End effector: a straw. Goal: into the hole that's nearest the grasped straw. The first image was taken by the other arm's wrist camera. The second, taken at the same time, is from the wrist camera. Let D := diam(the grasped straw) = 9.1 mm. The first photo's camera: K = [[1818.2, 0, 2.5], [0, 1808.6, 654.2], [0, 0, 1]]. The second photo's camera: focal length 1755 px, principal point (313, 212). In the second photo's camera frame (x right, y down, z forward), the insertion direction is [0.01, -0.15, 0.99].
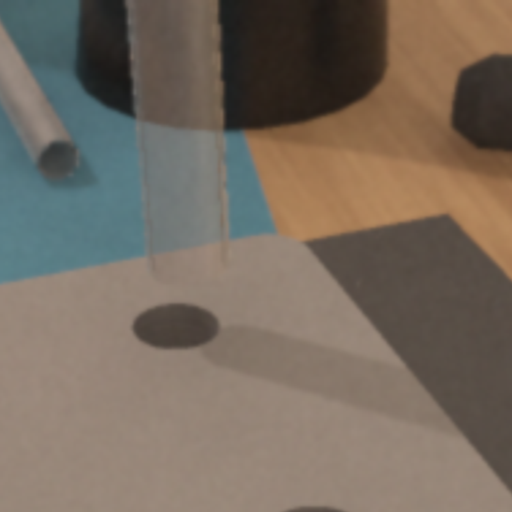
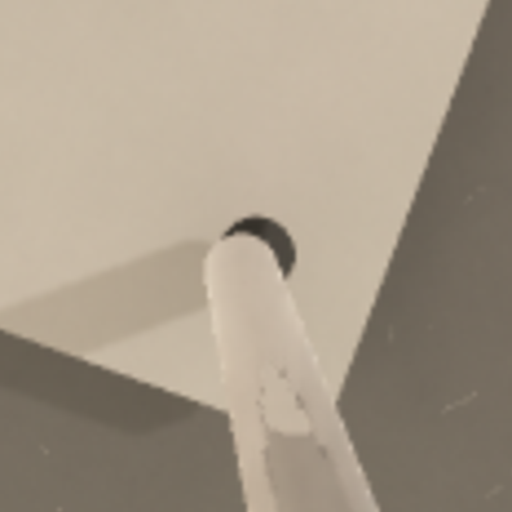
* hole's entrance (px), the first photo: (176, 326)
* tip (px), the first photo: (188, 267)
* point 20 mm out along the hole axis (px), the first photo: (176, 165)
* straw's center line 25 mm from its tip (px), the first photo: (174, 44)
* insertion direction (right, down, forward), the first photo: [0.06, 0.74, 0.67]
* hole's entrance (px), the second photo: (256, 255)
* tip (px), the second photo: (241, 270)
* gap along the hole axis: 8.1 mm
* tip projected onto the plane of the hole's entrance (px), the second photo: (244, 258)
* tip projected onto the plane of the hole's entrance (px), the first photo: (188, 330)

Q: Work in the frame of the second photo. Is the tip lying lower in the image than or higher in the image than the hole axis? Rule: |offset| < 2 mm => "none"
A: none

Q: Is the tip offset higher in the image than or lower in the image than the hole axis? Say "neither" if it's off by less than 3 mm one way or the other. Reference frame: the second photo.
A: neither

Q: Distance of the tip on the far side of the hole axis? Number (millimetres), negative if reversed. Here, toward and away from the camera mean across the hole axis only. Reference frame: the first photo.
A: -0.9

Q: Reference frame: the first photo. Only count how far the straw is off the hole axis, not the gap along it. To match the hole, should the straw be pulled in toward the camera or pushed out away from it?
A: Pushed out
